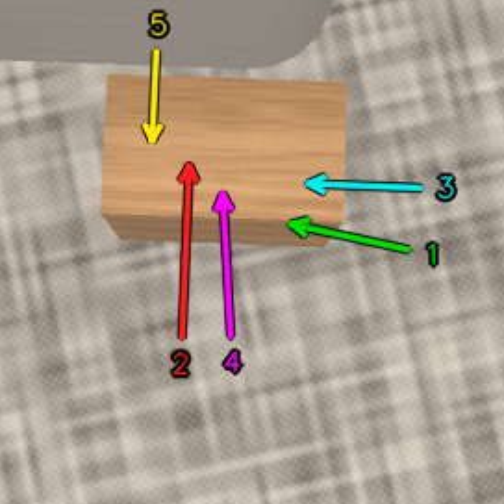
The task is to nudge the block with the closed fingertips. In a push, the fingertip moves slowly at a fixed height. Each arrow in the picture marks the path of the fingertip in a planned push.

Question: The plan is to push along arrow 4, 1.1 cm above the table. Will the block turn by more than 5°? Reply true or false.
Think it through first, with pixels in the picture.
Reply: The push goes from (230, 336) to (222, 194).
In the picture, it goes mostly up.
The center of mass is at (224, 167). Projected to the push's height, it's at (224, 176).
The push's line passes through the center of mass.
Pushing up, through the center of mass, slides it with almost no turn.
Answer: false
